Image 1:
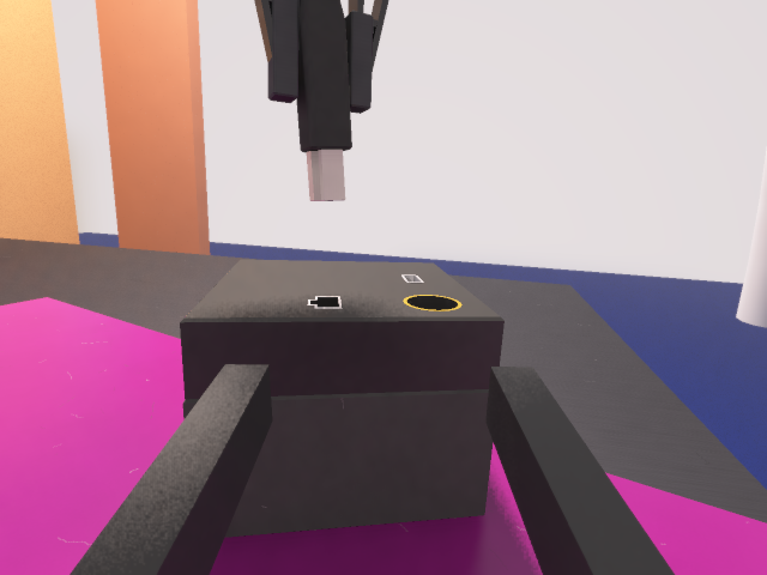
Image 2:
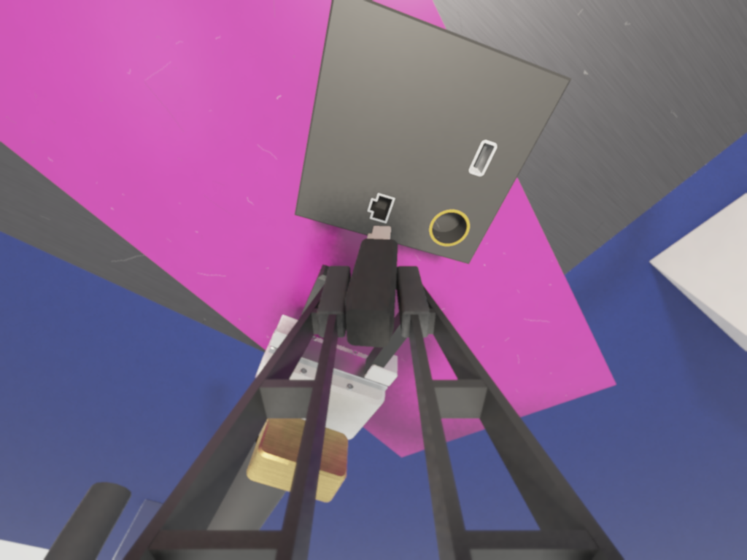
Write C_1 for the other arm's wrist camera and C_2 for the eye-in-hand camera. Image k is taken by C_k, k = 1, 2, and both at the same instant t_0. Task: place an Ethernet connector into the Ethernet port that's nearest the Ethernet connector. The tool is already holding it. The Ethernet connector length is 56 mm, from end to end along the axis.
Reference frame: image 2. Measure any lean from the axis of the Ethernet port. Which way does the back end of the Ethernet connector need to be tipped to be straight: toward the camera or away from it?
The back end needs to be tipped away from the camera.

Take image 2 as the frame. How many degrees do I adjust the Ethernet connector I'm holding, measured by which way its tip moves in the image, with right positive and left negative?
-4°

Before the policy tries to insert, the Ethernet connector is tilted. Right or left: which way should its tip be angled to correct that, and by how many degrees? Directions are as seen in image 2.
Left, 4 degrees

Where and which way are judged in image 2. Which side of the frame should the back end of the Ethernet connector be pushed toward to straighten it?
Right

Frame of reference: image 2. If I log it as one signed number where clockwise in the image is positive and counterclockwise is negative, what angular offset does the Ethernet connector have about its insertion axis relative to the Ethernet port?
-17°
